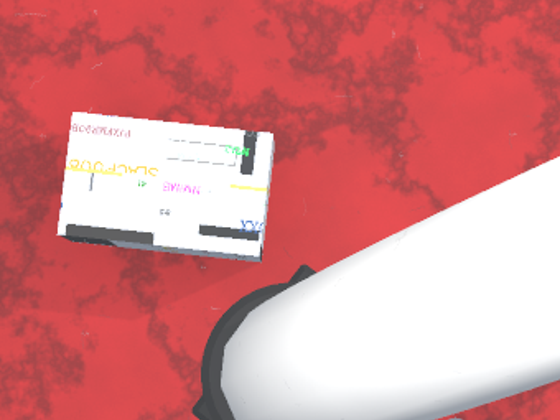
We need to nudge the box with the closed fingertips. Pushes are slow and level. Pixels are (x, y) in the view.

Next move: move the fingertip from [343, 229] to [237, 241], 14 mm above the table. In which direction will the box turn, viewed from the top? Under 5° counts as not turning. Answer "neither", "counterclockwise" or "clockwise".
clockwise
